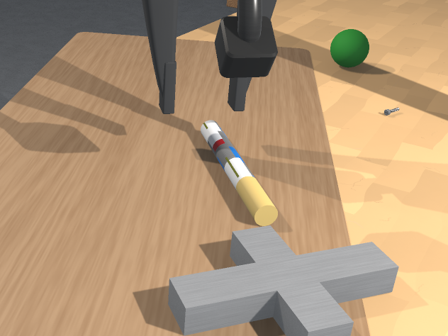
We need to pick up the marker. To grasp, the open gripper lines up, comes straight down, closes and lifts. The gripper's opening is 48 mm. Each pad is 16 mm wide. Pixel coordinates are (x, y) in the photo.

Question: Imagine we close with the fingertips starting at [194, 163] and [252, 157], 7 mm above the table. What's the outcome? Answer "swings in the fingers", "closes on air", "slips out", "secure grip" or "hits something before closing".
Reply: secure grip
